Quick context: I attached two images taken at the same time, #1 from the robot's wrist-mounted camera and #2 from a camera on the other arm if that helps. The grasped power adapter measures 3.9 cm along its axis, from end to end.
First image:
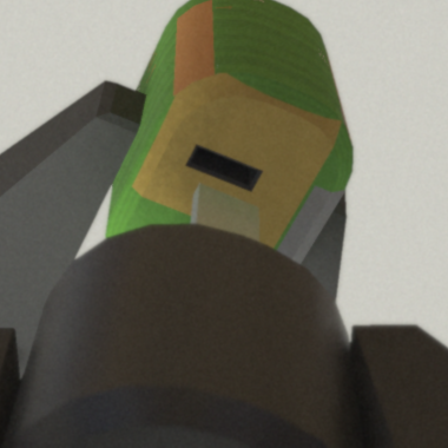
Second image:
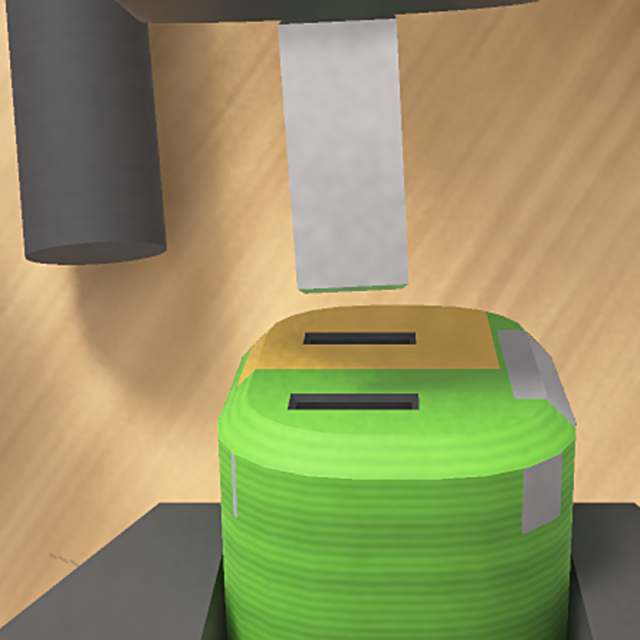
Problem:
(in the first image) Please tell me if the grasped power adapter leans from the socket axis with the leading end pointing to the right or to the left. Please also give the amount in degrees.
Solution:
2° right
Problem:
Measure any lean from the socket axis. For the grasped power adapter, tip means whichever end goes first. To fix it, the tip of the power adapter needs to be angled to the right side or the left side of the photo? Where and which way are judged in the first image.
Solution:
It needs to be angled to the left side.
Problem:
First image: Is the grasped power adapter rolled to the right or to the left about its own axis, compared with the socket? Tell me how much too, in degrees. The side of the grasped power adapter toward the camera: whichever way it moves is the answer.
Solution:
0°
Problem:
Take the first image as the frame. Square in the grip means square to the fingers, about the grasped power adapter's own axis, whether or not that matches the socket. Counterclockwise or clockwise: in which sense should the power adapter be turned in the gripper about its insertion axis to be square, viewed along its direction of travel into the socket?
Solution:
Counterclockwise
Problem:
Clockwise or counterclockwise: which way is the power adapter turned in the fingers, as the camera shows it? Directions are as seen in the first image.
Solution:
clockwise
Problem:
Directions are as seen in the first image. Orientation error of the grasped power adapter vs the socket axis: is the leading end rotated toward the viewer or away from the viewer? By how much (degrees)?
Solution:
1° away
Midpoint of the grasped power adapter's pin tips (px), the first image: (199, 249)
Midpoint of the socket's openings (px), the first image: (198, 215)
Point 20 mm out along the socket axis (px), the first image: (198, 334)
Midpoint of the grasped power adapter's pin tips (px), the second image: (356, 263)
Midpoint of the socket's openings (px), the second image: (357, 367)
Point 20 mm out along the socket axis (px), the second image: (354, 41)
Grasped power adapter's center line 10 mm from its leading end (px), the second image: (346, 99)
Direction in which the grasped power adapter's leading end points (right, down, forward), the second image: [0.05, 0.95, 0.29]
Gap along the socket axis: 6.6 mm
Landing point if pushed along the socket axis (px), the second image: (357, 366)
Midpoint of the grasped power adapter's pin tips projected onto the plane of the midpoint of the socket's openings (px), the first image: (199, 214)
